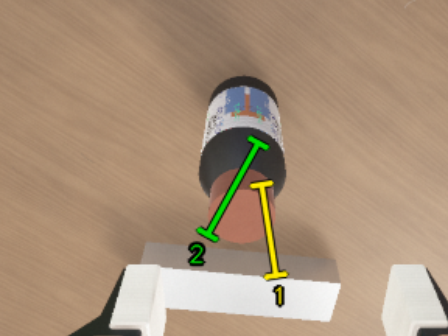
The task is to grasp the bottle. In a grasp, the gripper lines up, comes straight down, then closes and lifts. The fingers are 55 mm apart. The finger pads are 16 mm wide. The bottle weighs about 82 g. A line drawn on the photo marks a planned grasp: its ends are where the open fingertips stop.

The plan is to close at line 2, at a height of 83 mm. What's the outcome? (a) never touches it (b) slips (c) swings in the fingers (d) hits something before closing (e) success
e
